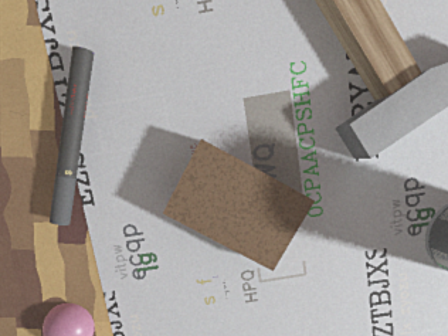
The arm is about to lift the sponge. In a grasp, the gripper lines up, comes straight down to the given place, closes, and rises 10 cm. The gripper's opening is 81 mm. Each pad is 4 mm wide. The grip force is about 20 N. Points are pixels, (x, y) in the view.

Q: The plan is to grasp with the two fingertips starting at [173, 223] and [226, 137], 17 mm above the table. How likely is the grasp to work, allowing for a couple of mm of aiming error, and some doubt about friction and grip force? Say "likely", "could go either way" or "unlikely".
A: likely
